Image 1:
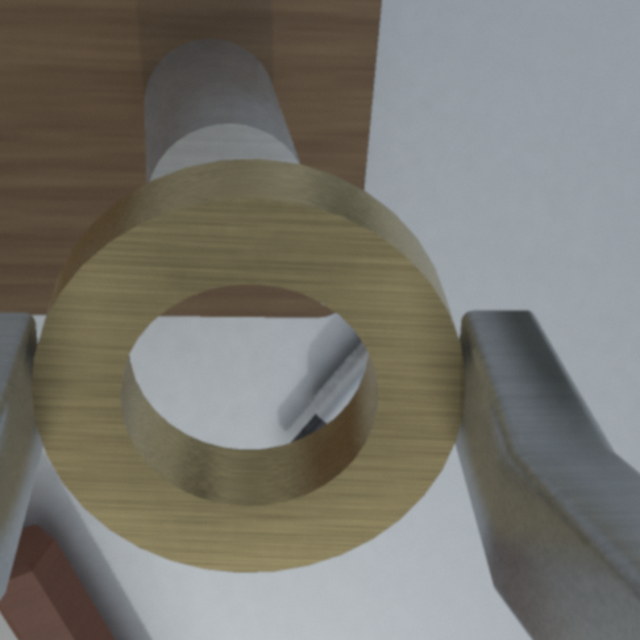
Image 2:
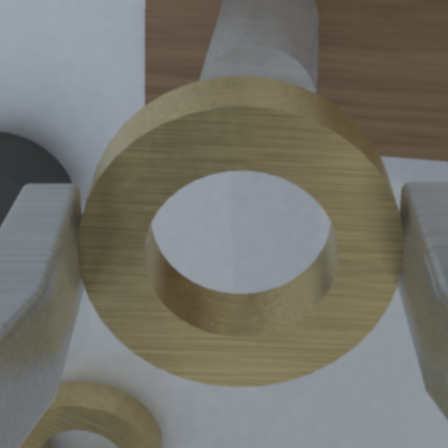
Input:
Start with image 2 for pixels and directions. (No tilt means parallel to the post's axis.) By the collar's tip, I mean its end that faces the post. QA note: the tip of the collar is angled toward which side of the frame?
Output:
Left
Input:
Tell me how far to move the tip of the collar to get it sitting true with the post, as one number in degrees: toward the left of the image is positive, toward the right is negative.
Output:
-4°
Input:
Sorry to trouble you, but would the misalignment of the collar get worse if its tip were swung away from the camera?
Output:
Yes
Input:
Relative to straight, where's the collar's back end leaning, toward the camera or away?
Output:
It's leaning toward the camera.
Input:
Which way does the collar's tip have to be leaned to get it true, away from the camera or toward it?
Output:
Toward
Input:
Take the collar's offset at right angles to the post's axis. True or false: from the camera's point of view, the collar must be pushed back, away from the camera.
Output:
True
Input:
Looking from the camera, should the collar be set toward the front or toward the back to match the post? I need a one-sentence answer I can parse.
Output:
It should be set toward the back.
